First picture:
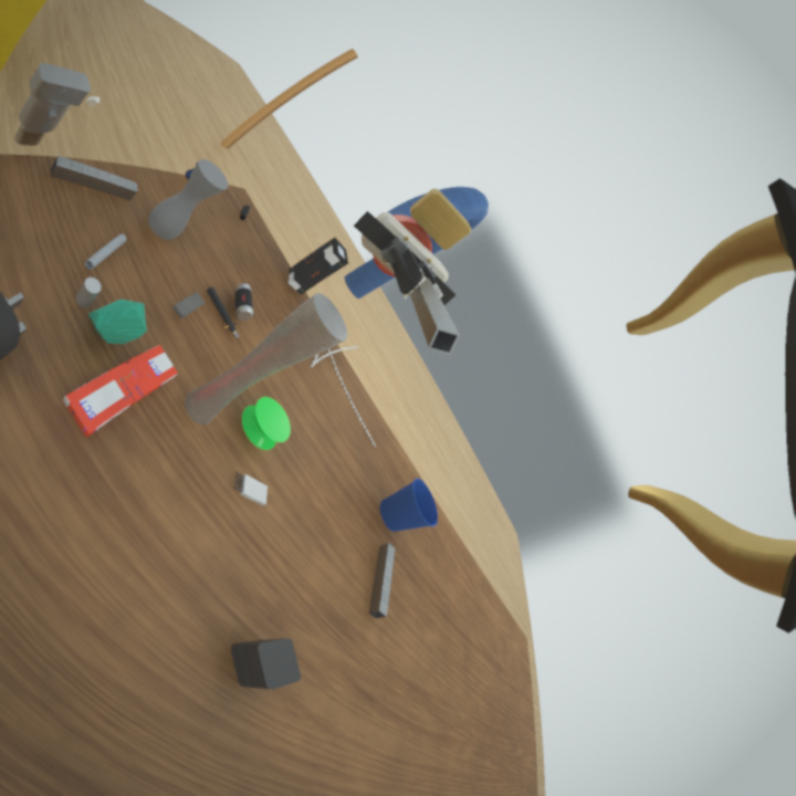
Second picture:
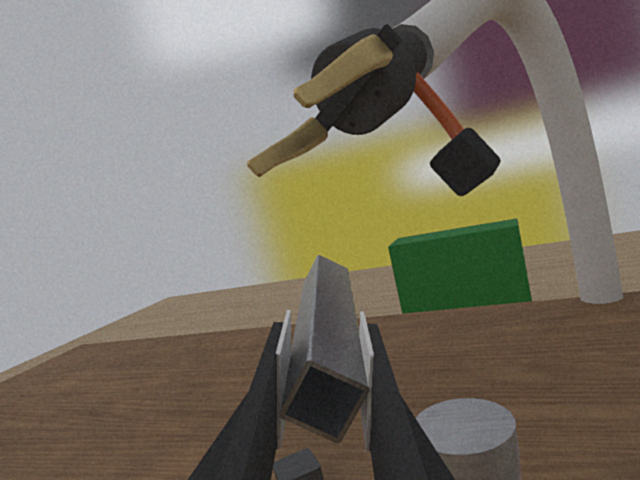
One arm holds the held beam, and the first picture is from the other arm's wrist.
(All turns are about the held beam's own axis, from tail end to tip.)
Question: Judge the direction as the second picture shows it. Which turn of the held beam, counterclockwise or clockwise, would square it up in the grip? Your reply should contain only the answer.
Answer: Counterclockwise
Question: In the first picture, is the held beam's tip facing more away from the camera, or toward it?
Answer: Toward
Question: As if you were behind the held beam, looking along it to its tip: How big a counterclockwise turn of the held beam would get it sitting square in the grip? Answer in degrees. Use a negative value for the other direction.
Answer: 26
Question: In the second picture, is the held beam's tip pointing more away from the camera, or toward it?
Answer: Away
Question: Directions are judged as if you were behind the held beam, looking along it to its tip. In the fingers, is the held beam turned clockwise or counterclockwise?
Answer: Clockwise
